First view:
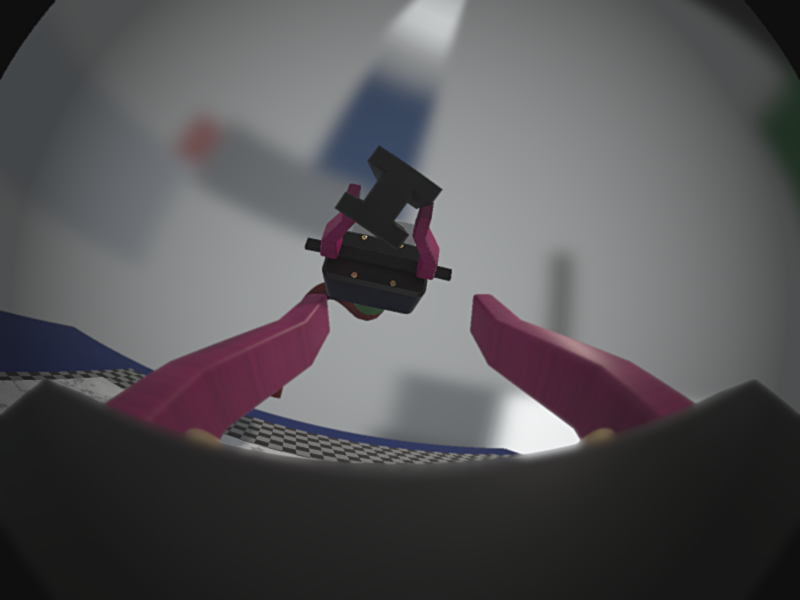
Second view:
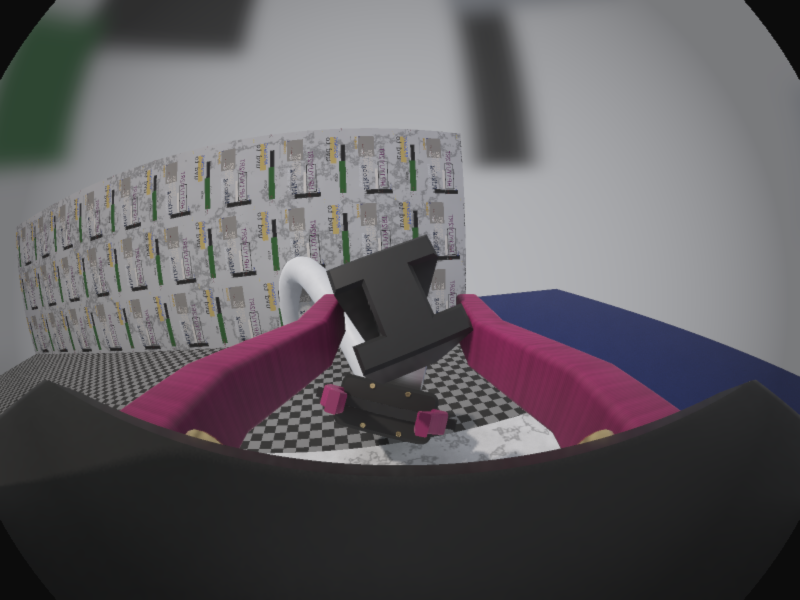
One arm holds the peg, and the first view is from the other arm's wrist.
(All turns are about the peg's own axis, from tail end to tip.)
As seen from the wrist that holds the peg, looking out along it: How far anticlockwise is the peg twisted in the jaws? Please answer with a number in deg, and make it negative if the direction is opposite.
22
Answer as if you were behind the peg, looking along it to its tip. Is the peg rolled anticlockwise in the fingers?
yes
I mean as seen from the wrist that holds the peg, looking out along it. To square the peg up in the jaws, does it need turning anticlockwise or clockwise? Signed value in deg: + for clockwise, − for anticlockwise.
22
